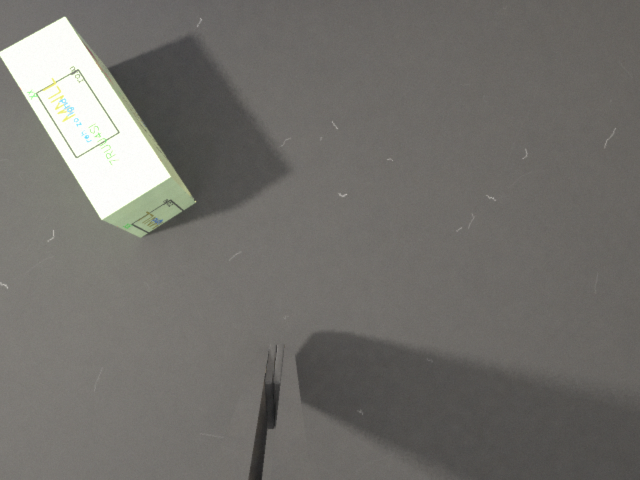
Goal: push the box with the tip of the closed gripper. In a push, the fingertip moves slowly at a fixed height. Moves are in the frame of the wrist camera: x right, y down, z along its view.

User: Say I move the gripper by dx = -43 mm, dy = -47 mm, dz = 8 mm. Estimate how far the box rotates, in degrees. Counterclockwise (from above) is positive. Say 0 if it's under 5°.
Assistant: 0
